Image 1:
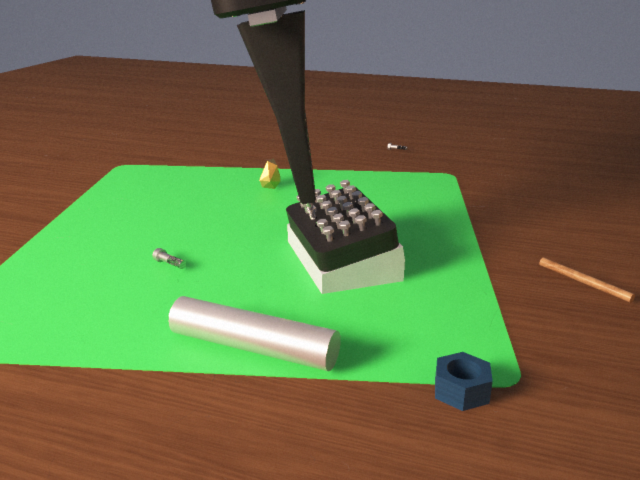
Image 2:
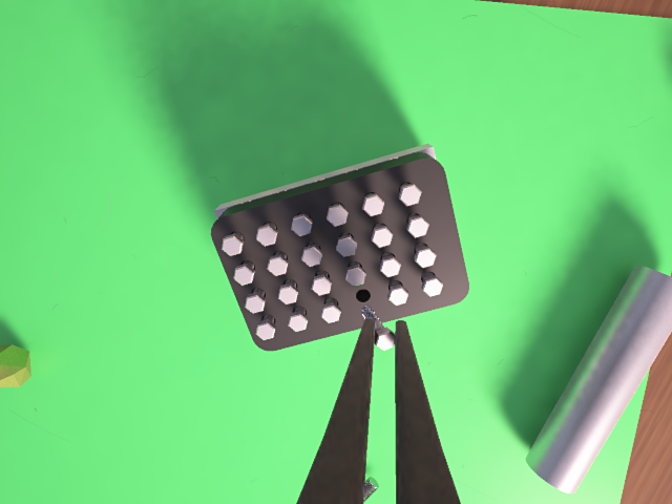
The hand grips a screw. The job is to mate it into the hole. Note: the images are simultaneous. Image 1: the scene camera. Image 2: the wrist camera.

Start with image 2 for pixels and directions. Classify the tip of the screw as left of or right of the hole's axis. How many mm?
0.5 mm right
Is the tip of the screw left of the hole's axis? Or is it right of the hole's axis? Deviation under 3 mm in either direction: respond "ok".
ok
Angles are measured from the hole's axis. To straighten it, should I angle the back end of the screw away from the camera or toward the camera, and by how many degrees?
Toward the camera, 4 degrees
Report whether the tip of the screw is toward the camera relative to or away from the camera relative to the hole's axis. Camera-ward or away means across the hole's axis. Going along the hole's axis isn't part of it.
Away
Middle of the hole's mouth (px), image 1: [318, 225]
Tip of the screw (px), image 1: [313, 217]
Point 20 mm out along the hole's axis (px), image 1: [312, 197]
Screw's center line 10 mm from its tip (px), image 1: [309, 205]
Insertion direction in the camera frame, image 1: [0.19, 0.86, 0.48]
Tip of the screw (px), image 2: [366, 310]
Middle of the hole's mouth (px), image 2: [363, 295]
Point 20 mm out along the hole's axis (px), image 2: [366, 322]
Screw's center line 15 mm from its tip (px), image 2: [380, 332]
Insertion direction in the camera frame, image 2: [0.00, -0.34, 0.94]
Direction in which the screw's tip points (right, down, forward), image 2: [-0.24, -0.36, 0.90]
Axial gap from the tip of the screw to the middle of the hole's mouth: 6.8 mm
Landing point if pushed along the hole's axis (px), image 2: [365, 301]
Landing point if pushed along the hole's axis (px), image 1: [315, 226]
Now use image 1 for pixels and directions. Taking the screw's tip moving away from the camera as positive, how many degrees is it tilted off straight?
14°
